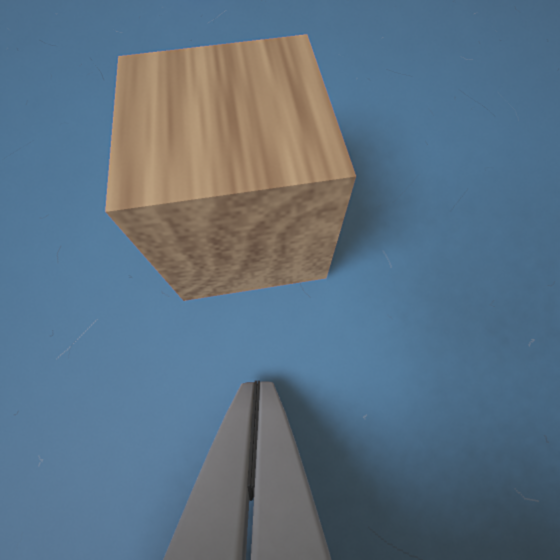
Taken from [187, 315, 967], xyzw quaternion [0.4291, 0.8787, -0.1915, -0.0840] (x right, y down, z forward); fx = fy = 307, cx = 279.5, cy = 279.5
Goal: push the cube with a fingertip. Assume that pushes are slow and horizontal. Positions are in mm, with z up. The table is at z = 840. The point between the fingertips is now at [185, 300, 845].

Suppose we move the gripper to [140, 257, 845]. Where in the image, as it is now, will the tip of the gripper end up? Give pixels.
[248, 245]

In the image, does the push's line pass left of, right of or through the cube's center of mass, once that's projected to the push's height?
Through it

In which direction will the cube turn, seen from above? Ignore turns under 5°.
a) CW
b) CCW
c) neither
c

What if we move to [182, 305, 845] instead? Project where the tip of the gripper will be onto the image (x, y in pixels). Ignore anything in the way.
[273, 388]

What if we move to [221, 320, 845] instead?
[233, 519]
